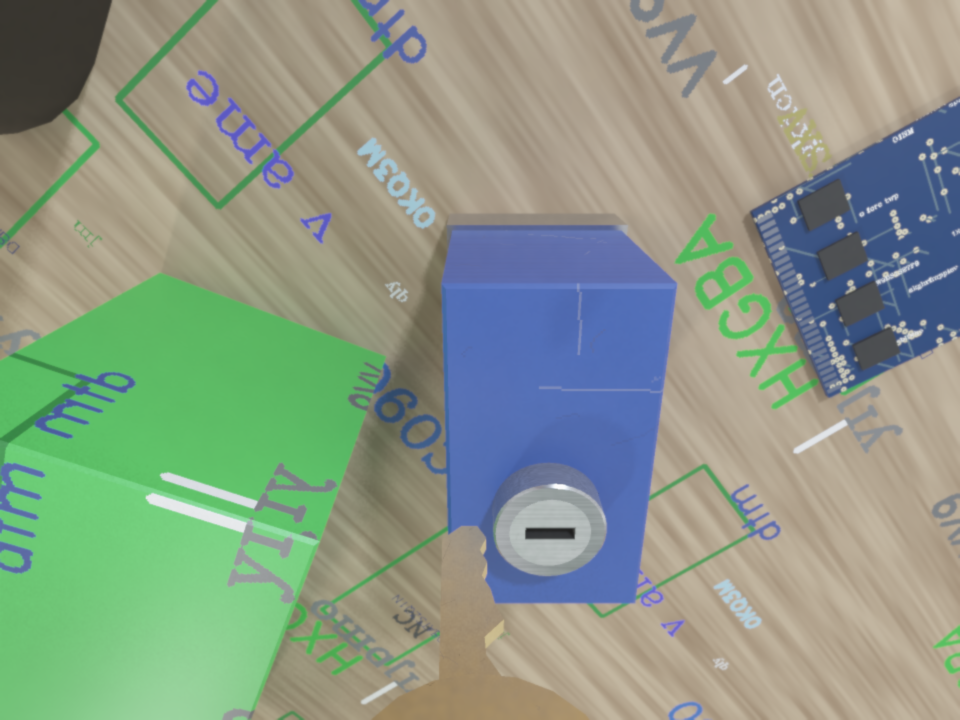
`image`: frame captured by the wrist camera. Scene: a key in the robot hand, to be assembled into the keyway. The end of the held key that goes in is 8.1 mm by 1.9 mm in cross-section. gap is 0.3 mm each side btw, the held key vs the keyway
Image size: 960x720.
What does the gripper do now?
Swing the key's back end 3° left, pivoting on its leading end. Shift the key 13.1 mm right and 9.1 mm away from the camera. Then guide it straight in.
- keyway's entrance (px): (550, 533)
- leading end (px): (469, 531)
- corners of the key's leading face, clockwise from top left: (461, 526), (476, 525), (476, 536), (461, 536)
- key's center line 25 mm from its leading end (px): (474, 666)
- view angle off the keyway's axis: 40°
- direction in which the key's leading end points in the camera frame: [-0.04, -0.36, 0.93]
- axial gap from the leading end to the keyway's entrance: 9.4 mm
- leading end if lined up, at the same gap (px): (556, 572)
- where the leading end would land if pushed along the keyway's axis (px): (470, 494)
